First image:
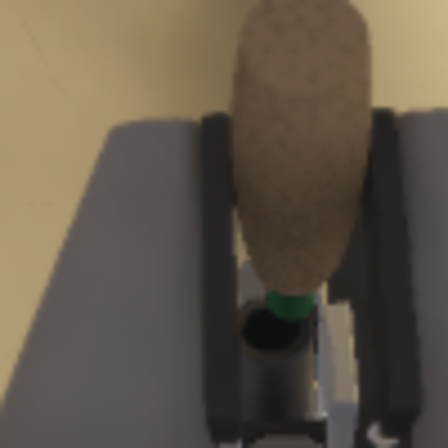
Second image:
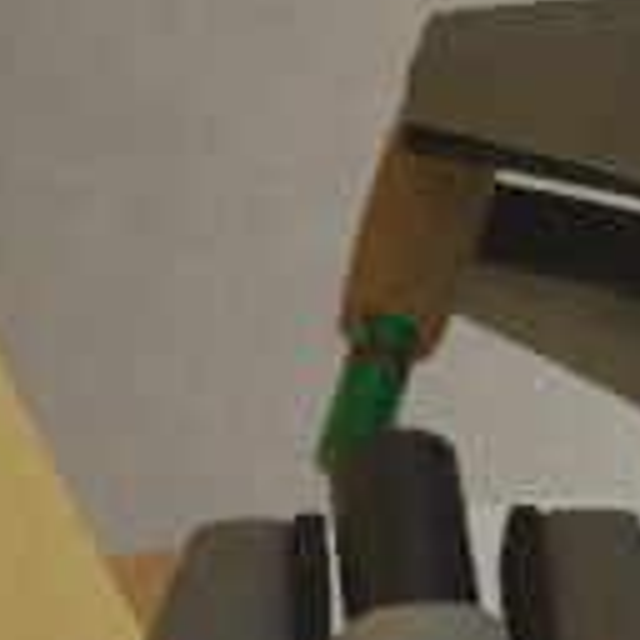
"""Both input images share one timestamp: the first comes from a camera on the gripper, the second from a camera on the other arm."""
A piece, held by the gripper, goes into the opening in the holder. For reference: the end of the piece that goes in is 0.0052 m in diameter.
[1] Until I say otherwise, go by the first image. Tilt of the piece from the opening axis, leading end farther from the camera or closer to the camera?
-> Farther
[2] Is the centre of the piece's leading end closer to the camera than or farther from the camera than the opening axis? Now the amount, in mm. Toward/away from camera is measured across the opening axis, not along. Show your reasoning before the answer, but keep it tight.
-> The first image: leading end at [291, 297], opening at [270, 328]
The second image: leading end at [346, 469], opening at [391, 459]
Let g be the gap along the axis, d the offset away from the first image's camera, and s the offset to the right in the first image
s ≈ 2.2 mm
In the first image it looks 3.2 mm out along the axis: 0.61 g + 0.79 d - 0.01 s = 3.2
In the second image it looks -0.2 mm out along the axis: 0.86 g + 0.01 d - 0.51 s = -0.2
Solving: g = 1.0 mm, d = 3.3 mm
So: Farther, 3.3 mm
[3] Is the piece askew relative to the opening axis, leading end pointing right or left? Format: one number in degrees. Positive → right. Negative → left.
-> 0
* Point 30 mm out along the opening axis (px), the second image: [351, 166]
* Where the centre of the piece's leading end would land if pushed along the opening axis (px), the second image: [347, 480]
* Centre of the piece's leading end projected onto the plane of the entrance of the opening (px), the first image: [291, 303]
